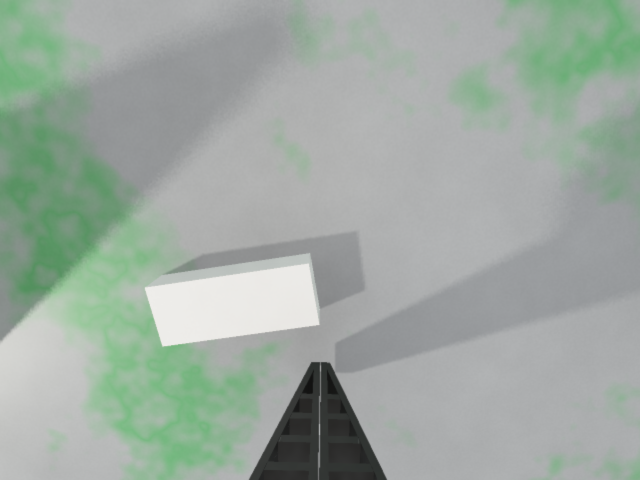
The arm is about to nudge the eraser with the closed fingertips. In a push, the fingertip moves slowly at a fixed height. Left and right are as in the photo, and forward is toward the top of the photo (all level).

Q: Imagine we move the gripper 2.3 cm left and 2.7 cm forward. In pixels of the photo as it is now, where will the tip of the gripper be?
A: (246, 302)

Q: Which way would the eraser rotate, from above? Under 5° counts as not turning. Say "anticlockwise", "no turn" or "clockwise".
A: anticlockwise
